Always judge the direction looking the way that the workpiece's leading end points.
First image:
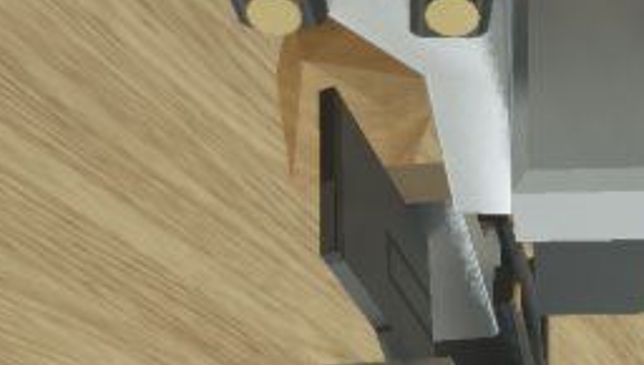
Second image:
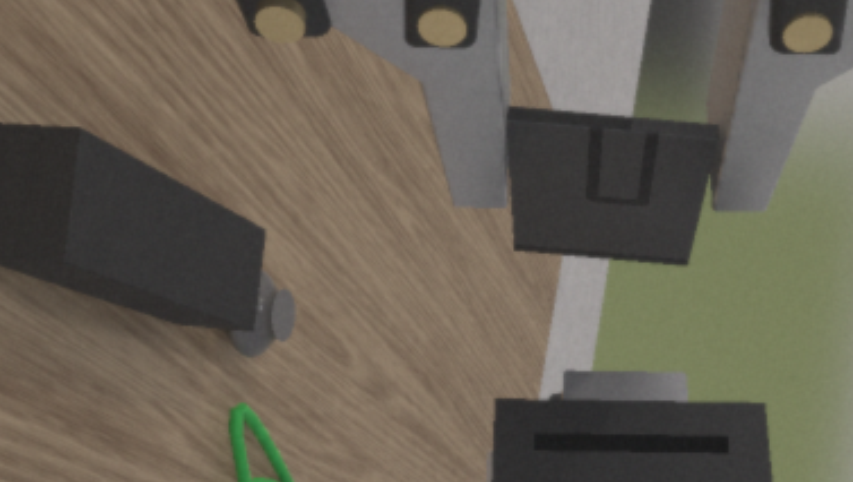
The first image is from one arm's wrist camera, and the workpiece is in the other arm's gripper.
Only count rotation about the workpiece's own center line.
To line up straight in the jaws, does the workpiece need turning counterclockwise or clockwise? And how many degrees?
Counterclockwise, 5 deg
